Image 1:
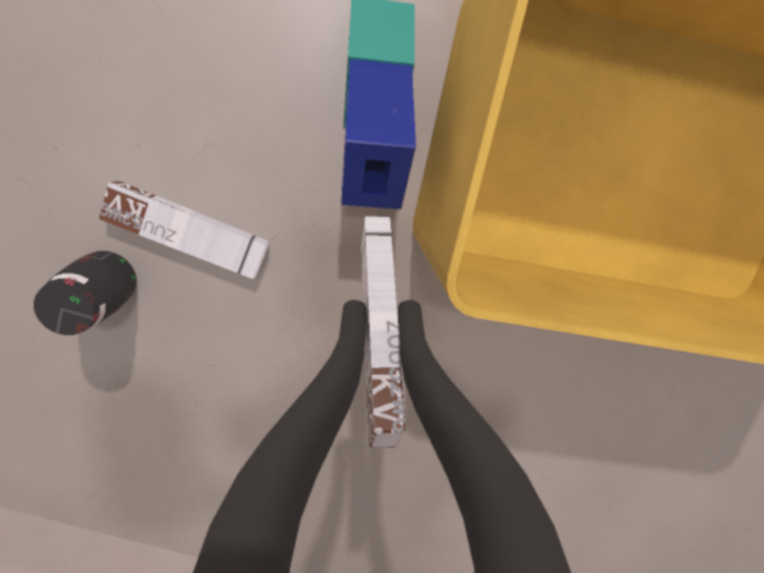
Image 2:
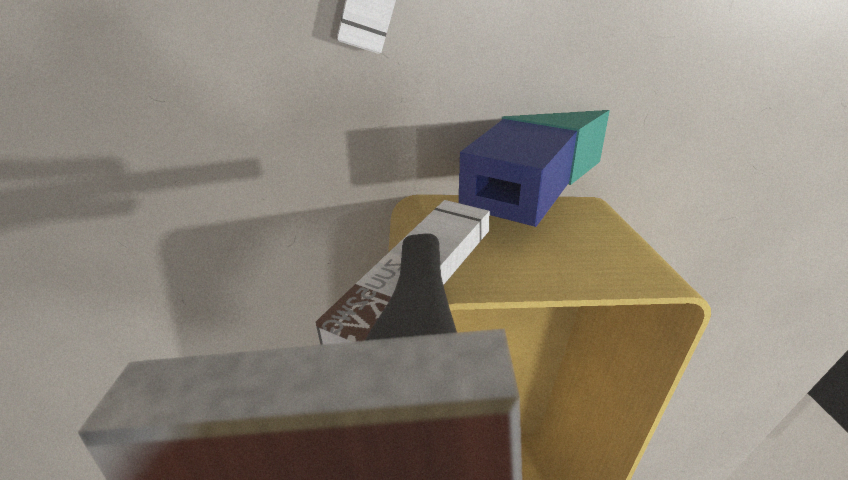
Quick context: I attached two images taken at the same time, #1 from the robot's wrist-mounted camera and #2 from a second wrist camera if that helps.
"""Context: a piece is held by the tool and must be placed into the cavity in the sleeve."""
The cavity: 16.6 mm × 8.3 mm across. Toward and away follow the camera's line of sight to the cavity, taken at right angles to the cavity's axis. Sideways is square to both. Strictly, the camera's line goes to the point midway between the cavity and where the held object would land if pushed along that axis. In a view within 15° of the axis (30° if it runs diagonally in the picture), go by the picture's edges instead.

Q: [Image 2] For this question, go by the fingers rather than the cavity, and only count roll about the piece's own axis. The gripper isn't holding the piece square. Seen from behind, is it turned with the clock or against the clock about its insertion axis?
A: It's turned with the clock.

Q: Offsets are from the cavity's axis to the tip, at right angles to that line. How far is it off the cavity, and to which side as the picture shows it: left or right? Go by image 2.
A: 1.3 mm to the left

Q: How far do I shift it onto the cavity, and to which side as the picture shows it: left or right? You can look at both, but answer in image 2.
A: 1.3 mm to the right

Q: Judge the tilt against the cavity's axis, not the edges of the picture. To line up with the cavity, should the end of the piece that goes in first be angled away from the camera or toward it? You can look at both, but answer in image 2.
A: away

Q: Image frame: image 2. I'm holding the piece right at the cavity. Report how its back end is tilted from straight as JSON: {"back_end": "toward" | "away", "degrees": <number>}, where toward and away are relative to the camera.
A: {"back_end": "away", "degrees": 3}

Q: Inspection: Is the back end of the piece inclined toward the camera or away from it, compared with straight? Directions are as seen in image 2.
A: The back end is inclined 3° away from the camera.
